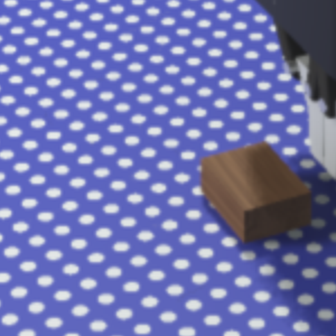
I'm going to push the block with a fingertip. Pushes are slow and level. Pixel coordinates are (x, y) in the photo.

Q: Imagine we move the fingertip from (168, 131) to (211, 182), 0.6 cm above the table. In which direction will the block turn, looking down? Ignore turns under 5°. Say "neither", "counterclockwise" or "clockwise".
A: counterclockwise
